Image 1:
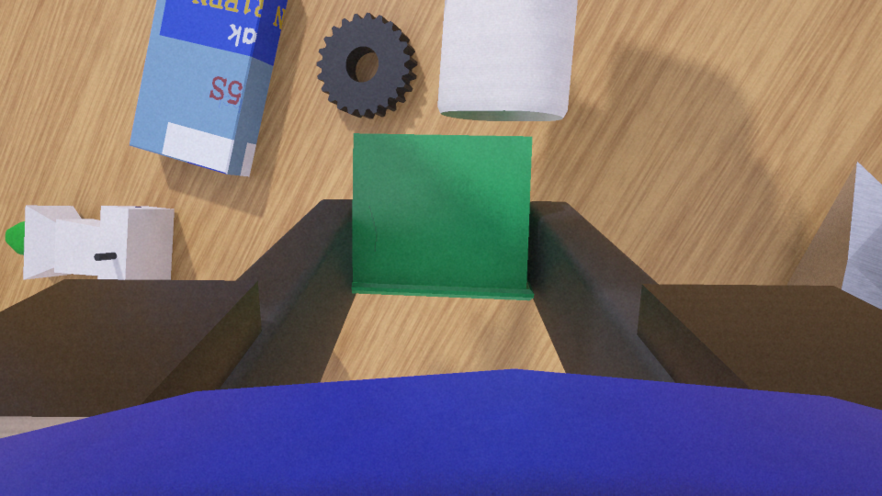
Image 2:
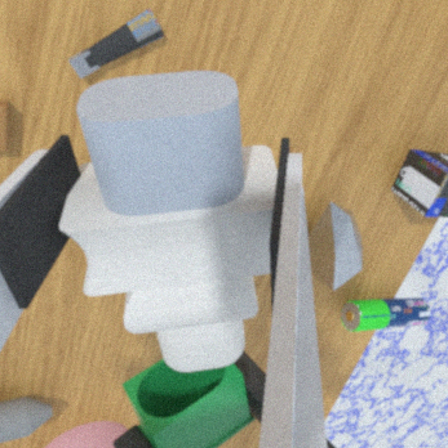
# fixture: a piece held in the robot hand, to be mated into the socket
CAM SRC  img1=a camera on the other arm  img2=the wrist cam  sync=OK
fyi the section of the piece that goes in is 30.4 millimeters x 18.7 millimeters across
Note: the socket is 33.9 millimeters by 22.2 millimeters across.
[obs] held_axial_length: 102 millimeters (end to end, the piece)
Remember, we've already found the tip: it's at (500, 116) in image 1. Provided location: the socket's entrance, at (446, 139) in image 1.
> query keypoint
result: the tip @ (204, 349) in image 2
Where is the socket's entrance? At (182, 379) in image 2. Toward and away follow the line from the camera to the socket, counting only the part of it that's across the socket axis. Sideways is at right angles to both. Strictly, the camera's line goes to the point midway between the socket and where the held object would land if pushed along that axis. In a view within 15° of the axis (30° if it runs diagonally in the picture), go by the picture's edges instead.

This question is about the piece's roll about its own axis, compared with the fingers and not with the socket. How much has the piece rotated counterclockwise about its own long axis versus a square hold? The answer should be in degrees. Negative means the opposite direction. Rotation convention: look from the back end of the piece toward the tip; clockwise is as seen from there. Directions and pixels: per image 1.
13.1
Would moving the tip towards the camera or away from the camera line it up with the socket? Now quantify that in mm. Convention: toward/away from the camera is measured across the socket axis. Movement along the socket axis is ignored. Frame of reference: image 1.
1.6 mm towards
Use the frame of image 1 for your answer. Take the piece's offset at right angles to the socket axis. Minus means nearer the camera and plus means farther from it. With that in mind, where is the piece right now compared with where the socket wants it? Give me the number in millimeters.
+1.6 mm
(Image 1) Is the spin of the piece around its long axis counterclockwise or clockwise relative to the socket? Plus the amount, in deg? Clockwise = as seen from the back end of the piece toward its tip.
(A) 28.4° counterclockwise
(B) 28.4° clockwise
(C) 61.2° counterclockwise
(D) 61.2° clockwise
B
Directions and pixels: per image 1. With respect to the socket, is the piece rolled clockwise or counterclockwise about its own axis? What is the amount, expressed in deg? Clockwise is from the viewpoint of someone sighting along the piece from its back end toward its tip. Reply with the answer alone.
28.4° clockwise
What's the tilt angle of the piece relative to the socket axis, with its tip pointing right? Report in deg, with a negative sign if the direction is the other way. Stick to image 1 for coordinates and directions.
-2.7
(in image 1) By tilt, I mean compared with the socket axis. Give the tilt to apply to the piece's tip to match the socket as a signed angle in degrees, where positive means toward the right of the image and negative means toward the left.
+2.7°
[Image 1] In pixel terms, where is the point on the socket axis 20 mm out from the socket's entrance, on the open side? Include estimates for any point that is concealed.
(448, 48)
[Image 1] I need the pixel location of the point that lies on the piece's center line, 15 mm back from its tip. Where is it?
(505, 48)
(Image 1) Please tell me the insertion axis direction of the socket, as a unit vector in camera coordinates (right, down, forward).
[-0.02, 0.99, 0.10]
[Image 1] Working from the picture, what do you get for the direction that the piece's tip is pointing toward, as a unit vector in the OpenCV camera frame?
[-0.07, 0.99, 0.11]
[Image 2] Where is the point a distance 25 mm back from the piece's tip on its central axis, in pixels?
(196, 304)
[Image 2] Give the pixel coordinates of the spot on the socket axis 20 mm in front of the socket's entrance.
(171, 347)
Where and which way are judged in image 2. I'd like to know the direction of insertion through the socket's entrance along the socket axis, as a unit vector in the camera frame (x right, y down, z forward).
[0.07, 0.77, 0.64]
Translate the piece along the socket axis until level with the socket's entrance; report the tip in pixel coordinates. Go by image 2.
(206, 357)
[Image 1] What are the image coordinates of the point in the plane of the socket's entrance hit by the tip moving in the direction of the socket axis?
(499, 141)
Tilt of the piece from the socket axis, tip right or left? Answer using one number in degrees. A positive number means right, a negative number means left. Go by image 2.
-2.6
